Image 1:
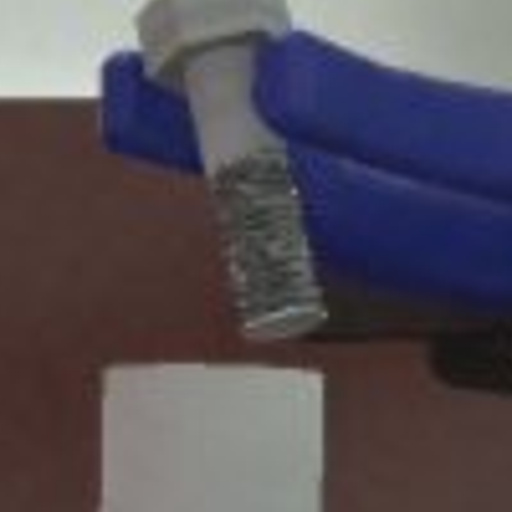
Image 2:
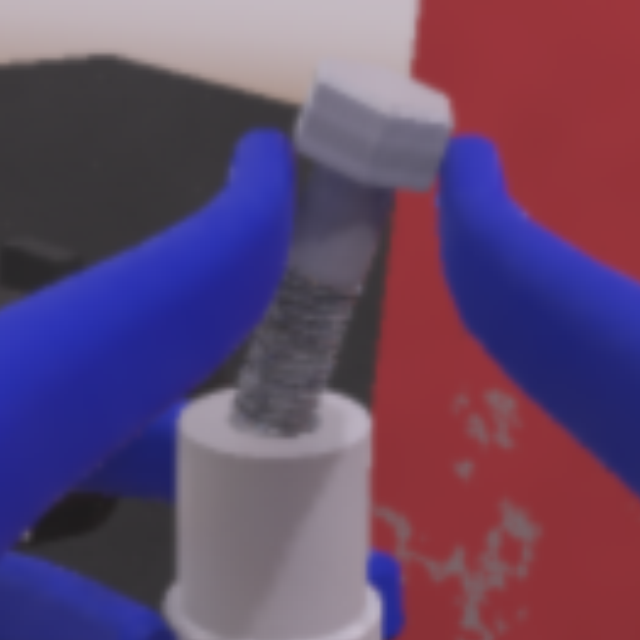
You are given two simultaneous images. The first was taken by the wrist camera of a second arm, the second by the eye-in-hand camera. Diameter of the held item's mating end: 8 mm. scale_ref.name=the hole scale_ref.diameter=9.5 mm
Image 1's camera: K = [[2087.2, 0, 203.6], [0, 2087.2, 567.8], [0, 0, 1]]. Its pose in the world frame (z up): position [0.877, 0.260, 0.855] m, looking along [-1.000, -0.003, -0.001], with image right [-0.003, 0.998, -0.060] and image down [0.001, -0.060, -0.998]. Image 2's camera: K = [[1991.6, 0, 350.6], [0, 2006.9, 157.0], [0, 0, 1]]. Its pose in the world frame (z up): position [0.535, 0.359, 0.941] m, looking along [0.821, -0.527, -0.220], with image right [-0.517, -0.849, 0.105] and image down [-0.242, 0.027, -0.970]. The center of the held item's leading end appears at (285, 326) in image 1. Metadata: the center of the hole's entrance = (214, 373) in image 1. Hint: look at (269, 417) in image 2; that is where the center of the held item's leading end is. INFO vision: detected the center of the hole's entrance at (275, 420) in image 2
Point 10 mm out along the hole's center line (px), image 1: (216, 258)
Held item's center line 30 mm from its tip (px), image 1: (214, 27)
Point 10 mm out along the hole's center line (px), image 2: (276, 323)
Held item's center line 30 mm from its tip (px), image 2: (375, 120)
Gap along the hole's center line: 5 mm
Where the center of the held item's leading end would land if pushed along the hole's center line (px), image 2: (269, 469)
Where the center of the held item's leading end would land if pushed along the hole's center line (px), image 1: (284, 383)

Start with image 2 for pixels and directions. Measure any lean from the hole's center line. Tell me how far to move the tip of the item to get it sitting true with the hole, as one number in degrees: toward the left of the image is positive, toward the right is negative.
-18°

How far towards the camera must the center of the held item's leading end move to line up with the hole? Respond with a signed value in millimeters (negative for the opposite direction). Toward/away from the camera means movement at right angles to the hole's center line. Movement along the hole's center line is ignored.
-12

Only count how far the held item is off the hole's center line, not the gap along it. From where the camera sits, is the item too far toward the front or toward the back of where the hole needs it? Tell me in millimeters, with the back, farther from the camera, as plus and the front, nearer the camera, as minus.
-12 mm

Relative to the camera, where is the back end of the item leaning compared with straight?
Toward the camera

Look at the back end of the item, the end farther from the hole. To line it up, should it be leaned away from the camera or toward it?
Away

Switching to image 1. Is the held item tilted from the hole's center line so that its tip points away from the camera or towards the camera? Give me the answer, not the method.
Towards

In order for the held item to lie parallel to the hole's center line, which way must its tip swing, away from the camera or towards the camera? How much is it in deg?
Away, 11°
